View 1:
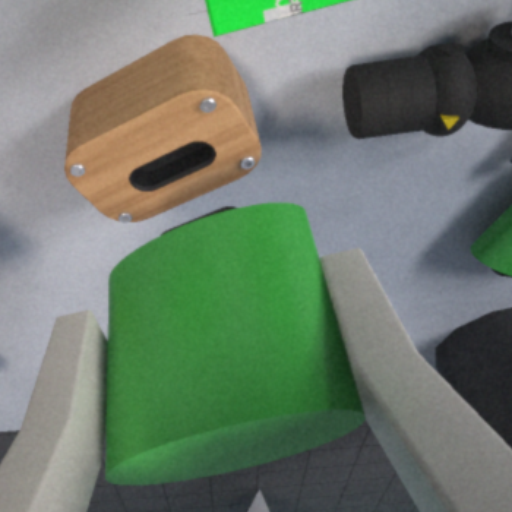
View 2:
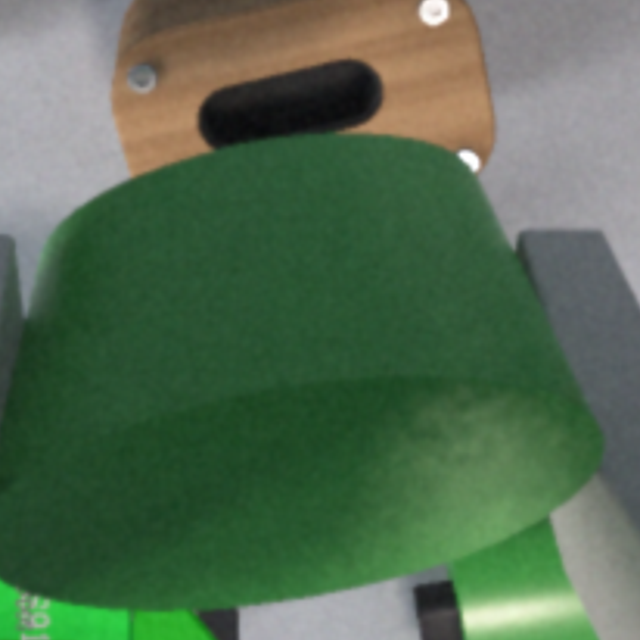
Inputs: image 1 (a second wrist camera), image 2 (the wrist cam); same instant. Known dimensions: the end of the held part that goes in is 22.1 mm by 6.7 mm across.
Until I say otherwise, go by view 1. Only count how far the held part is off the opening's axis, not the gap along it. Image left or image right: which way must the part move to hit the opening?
Image left
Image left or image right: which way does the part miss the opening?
Image right
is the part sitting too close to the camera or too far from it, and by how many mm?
too close to the camera, 2.6 mm
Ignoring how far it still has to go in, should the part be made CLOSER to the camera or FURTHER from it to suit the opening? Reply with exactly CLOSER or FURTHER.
FURTHER
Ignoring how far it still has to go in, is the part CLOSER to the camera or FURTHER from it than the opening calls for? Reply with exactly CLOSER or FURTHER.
CLOSER
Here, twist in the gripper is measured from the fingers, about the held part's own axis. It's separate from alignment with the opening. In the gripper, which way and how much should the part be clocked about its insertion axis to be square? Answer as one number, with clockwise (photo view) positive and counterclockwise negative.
12°
